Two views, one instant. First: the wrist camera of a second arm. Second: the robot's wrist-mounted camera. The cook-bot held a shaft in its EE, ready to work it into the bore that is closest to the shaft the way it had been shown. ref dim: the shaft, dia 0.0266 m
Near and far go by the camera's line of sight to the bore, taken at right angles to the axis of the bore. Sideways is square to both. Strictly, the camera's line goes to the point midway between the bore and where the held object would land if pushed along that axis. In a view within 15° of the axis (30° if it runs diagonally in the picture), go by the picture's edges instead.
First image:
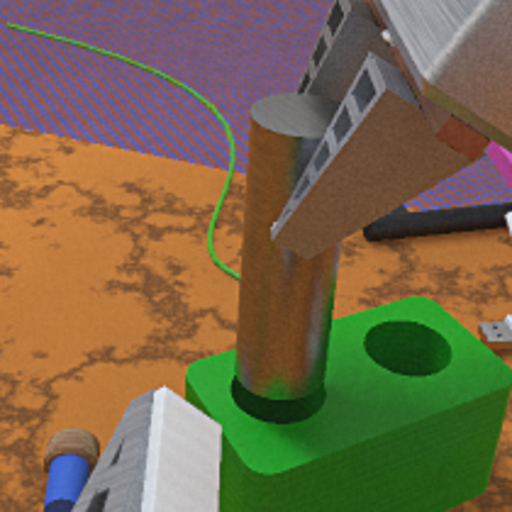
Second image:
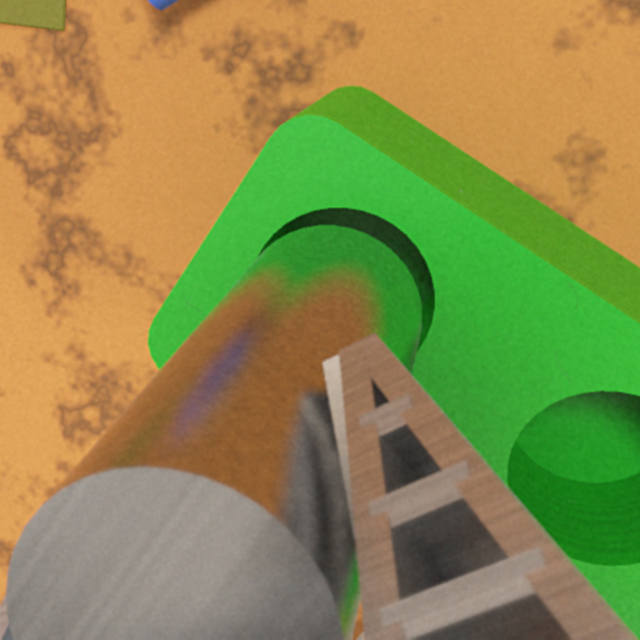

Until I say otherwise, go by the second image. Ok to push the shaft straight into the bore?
Yes. It's lined up and straight, so slide it straight in.

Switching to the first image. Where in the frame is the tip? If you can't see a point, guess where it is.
(280, 368)

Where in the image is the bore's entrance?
(278, 389)

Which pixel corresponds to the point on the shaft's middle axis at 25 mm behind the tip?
(286, 298)

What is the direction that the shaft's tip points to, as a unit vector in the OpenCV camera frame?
[-0.08, 0.88, 0.46]

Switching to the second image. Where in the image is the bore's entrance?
(340, 297)

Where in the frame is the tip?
(329, 314)

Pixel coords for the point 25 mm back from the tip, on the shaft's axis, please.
(298, 373)

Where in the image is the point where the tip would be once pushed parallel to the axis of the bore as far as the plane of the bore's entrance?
(337, 298)

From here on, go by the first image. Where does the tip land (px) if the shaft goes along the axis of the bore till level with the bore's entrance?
(278, 390)
